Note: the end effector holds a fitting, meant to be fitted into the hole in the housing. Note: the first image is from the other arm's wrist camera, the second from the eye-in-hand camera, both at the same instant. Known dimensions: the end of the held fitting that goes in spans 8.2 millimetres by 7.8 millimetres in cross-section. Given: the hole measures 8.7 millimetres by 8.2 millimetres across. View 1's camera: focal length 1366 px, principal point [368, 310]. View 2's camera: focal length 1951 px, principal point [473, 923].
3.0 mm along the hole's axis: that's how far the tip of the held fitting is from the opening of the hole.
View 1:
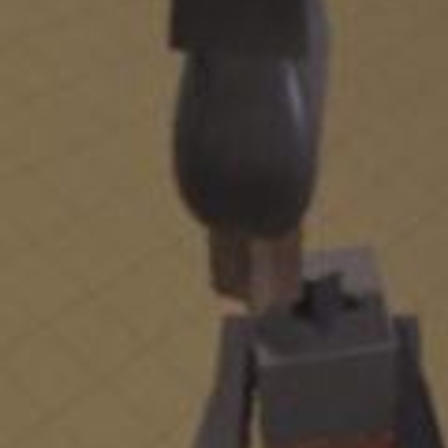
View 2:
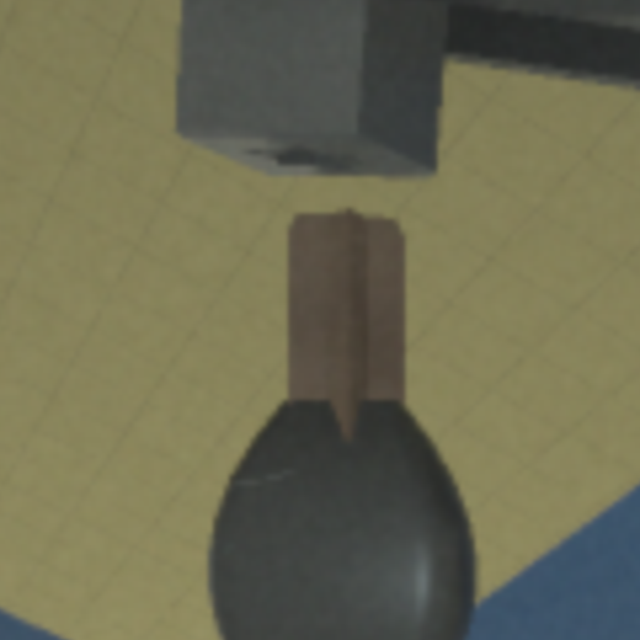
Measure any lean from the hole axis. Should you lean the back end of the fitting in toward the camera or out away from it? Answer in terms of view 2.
away
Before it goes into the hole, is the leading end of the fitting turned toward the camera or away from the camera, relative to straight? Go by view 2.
away
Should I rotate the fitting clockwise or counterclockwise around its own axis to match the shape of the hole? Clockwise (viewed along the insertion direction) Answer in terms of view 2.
Counterclockwise
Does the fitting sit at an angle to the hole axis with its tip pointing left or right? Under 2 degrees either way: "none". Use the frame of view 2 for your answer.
Left
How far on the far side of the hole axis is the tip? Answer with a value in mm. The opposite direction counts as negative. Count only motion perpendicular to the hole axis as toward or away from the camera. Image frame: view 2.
4.8
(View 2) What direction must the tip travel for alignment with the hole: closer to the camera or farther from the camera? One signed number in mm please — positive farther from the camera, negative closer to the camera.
-4.8
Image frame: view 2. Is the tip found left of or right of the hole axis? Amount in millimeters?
2.7 mm right
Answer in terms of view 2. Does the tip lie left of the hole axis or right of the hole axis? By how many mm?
2.7 mm right
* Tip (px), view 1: [258, 289]
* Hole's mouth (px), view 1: [318, 300]
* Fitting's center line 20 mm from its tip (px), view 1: [254, 139]
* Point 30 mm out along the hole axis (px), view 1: [309, 44]
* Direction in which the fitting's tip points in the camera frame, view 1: [-0.05, 0.58, 0.81]
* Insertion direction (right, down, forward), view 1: [0.00, 0.65, 0.76]
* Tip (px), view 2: [344, 219]
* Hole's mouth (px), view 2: [308, 159]
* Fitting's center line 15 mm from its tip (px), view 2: [344, 439]
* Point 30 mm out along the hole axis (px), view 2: [278, 609]
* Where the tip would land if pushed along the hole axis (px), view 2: [347, 175]
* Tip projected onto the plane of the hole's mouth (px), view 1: [260, 310]
